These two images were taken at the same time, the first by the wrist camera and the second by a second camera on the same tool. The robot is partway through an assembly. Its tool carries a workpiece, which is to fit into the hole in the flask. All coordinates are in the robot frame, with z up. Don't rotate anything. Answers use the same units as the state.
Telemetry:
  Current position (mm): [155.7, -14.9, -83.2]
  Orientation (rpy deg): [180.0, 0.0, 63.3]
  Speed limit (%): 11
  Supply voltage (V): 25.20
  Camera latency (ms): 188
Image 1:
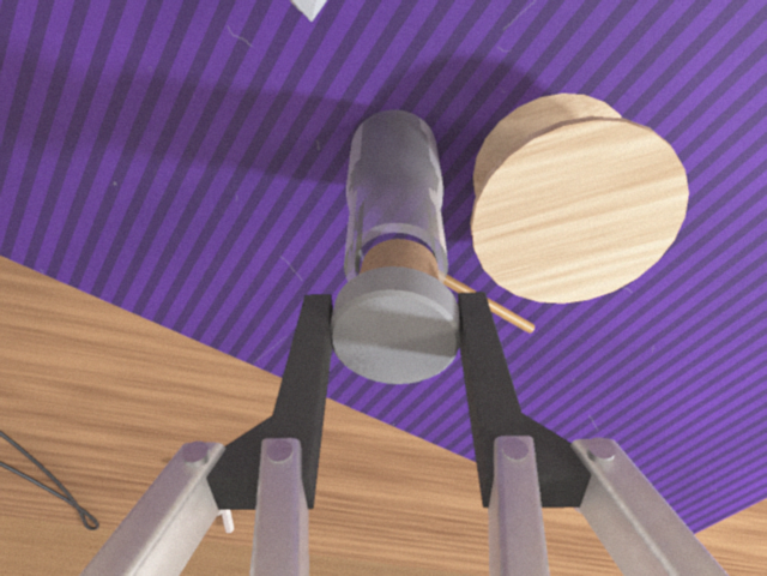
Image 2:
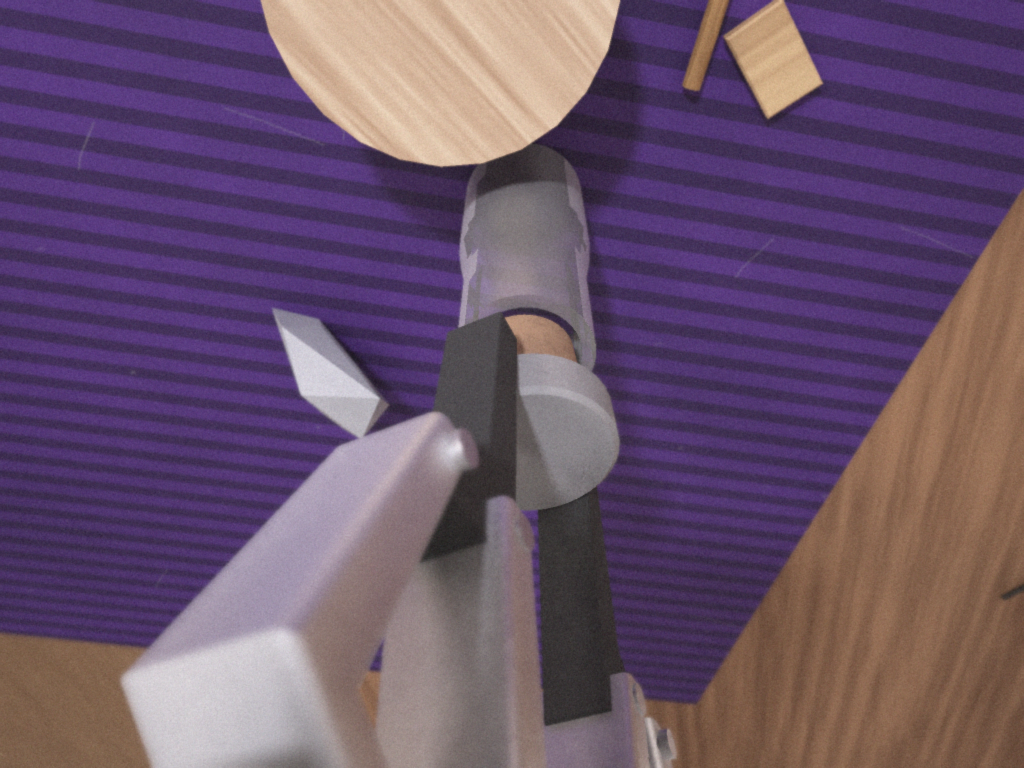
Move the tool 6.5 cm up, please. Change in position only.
[0.0, 0.0, 65.0]
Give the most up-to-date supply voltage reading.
25.20 V
